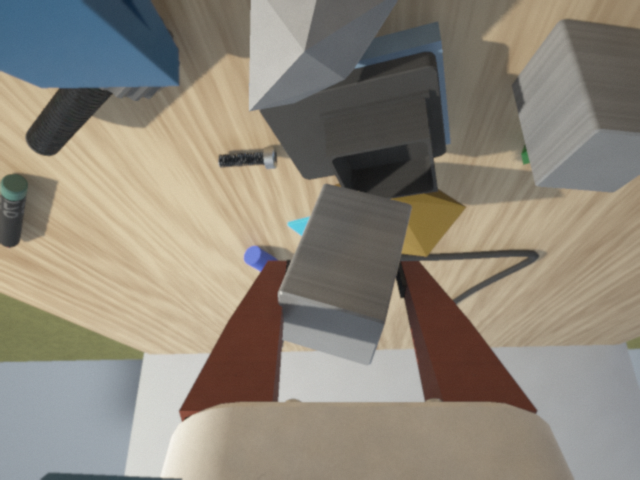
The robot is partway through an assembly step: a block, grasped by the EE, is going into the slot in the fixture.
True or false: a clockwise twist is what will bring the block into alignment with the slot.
False
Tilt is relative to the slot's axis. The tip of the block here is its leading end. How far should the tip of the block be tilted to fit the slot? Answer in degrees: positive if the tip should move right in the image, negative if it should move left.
-14.7°
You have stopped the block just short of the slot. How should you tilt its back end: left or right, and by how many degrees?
Right, 14.7°
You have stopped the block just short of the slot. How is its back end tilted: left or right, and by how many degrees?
Left, 14.7°
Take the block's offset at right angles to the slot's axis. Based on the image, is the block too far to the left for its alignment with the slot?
Yes
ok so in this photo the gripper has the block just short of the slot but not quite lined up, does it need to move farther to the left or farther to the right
farther to the right
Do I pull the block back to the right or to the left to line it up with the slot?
right
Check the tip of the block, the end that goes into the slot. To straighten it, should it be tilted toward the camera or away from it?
Toward the camera
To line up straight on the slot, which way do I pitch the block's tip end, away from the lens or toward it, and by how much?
Toward the lens, 15.8°
